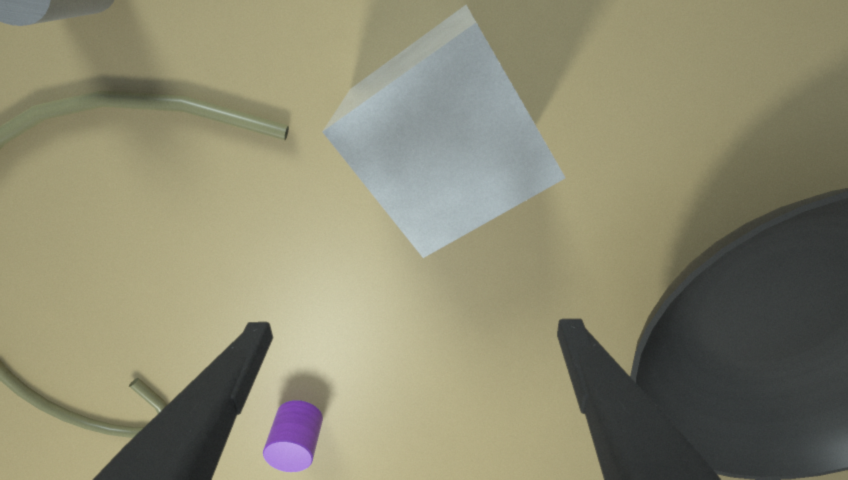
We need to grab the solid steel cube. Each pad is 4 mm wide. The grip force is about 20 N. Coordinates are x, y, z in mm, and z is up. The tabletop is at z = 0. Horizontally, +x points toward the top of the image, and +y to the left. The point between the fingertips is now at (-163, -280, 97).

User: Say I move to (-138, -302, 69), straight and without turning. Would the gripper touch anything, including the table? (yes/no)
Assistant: no

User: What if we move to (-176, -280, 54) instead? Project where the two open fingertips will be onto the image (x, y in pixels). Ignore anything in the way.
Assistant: (308, 283) and (530, 280)

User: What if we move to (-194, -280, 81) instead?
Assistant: (297, 362) and (536, 360)
